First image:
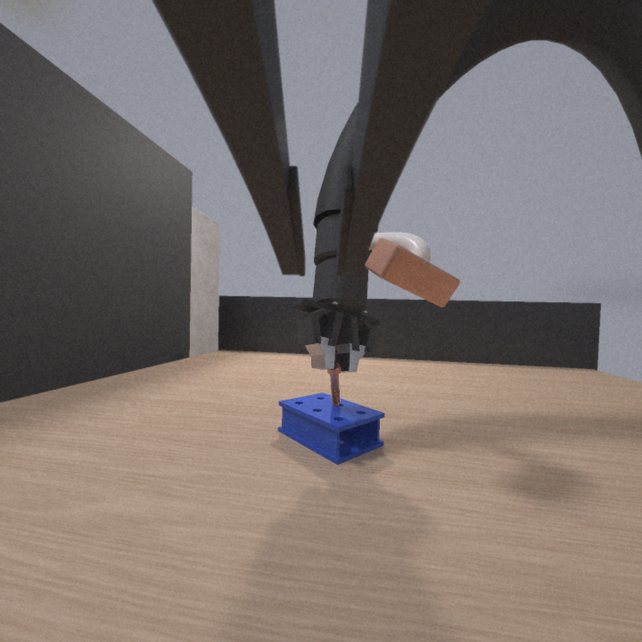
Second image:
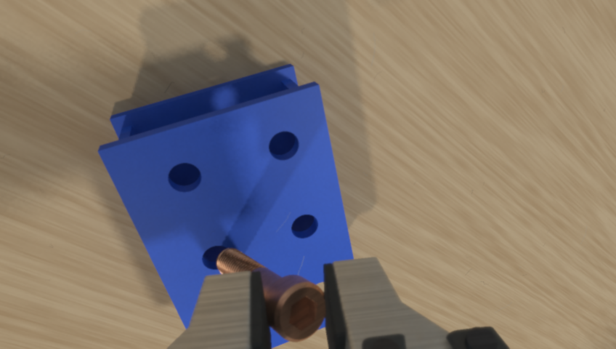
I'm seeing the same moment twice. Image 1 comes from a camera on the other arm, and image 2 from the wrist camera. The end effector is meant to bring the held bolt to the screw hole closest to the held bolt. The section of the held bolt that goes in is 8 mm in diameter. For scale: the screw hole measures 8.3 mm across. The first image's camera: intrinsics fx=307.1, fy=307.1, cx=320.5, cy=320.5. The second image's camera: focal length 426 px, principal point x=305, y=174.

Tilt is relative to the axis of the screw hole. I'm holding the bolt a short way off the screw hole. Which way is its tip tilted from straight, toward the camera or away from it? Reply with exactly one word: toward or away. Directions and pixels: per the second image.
away
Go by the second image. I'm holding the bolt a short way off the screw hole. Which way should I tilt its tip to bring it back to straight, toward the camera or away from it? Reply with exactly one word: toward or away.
toward
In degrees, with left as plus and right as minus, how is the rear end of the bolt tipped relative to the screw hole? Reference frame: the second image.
-16°
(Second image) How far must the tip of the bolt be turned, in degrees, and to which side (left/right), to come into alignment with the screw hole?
16 degrees, right
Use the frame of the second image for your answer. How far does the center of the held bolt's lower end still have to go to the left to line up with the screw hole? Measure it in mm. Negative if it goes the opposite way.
3.2
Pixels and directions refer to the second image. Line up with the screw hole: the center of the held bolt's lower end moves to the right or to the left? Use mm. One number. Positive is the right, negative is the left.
-3.2
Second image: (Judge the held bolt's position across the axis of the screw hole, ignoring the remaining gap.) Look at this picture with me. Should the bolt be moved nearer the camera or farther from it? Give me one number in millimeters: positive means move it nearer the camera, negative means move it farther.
+0.9 mm
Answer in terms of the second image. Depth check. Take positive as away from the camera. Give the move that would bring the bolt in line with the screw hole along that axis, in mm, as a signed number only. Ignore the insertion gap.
-0.9
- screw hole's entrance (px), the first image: x=339, y=404
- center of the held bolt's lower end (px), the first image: x=335, y=403
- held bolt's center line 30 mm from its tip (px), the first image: x=334, y=376
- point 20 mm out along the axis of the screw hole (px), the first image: x=339, y=383
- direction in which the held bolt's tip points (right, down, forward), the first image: [0.06, 0.91, 0.41]
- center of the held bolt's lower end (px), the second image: x=229, y=261
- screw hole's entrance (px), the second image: x=216, y=257
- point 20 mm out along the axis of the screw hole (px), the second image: x=225, y=304
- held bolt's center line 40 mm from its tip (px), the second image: x=298, y=309
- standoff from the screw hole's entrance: 1.6 mm
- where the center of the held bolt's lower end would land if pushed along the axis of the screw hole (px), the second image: x=228, y=257
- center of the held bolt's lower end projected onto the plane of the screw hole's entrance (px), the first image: x=335, y=405
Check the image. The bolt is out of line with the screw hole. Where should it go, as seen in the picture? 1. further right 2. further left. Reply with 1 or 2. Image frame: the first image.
1
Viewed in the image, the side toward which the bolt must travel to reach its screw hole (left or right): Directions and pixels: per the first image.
Right
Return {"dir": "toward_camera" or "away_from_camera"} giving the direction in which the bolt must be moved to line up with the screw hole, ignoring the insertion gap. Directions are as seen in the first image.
{"dir": "away_from_camera"}
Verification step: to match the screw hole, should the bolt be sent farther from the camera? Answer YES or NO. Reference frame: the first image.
YES
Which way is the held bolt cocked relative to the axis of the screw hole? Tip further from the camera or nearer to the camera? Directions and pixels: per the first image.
further
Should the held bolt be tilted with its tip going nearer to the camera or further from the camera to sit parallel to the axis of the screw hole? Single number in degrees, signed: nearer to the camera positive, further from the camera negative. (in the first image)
23
